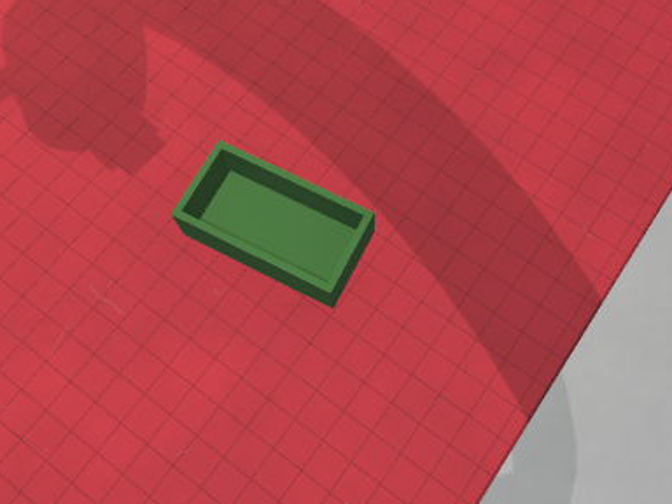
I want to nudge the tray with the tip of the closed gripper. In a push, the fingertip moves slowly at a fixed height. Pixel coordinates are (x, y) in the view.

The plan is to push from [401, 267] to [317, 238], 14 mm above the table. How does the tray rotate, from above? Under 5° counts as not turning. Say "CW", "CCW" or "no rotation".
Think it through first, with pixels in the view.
In the view, it goes mostly left.
The center of mass is at [276, 226].
The push's line passes through the center of mass.
Pushing left, through the center of mass, slides it with almost no turn.
Answer: no rotation
